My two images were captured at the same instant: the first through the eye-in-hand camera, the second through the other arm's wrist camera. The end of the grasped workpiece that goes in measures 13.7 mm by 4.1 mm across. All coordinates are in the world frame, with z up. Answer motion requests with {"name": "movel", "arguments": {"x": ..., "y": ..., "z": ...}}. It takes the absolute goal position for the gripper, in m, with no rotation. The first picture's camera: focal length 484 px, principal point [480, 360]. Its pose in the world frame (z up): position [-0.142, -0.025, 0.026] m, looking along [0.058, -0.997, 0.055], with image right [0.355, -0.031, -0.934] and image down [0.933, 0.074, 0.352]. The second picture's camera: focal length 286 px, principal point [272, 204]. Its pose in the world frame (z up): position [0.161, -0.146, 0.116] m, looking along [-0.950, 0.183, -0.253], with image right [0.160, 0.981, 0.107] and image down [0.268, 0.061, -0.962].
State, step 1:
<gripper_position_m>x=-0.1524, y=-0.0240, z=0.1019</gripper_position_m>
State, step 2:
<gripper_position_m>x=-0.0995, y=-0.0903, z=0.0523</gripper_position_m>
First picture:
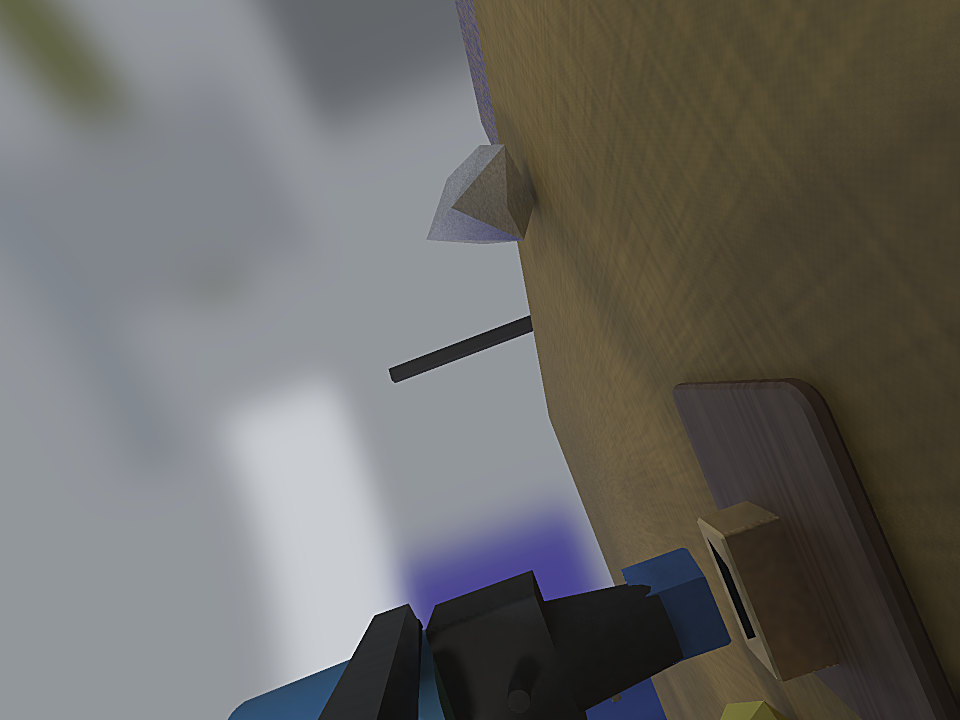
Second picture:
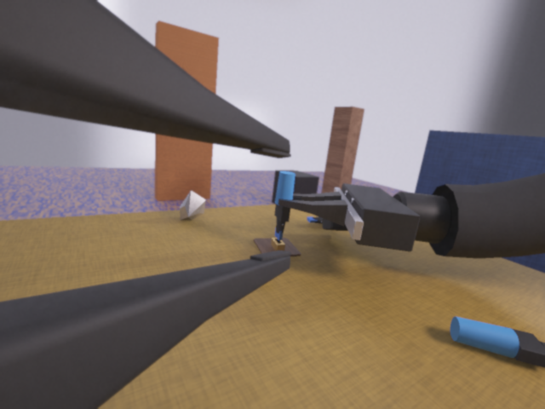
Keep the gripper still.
{"name": "movel", "arguments": {"x": -0.0995, "y": -0.0903, "z": 0.0523}}
